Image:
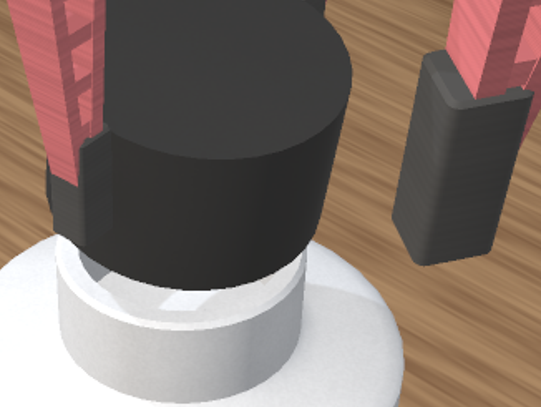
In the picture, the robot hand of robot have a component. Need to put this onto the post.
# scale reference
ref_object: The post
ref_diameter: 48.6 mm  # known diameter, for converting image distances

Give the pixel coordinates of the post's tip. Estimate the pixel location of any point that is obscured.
(181, 243)

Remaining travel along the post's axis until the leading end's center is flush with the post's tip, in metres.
0.0119 m

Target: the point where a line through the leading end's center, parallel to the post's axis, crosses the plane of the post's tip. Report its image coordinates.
(182, 240)

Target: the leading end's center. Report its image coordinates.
(183, 190)

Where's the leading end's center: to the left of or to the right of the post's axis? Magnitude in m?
Right, 0.0004 m

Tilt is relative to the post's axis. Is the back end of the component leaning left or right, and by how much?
Right, 5°

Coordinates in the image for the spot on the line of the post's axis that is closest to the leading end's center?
(181, 193)

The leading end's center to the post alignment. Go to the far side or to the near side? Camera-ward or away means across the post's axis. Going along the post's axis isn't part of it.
Near side

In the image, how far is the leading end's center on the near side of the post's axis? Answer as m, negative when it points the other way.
-0.0010

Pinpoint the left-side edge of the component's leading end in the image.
(45, 179)

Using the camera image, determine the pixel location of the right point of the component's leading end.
(321, 201)

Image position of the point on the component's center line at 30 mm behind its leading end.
(201, 63)

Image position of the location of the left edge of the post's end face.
(60, 241)

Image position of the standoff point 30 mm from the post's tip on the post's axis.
(183, 112)

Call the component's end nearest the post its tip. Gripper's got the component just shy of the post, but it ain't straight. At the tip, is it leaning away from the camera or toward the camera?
Away

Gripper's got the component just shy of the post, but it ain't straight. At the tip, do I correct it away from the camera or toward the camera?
Toward

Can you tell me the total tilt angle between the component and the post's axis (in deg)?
9°
